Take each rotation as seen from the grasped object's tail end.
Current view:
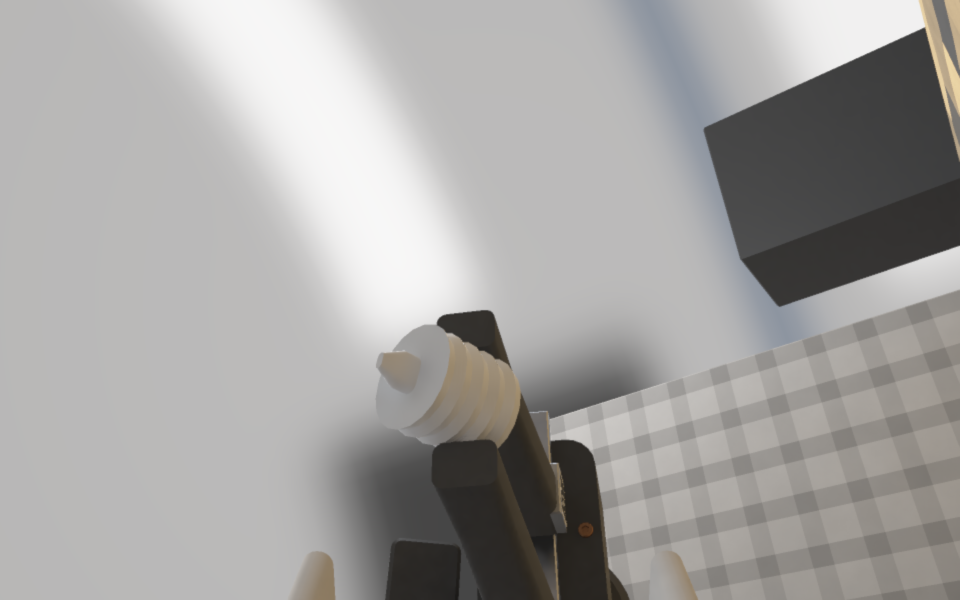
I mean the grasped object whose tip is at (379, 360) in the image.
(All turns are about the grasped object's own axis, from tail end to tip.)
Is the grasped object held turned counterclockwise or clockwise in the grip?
Counterclockwise

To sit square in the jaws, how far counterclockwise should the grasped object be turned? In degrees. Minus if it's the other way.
-17
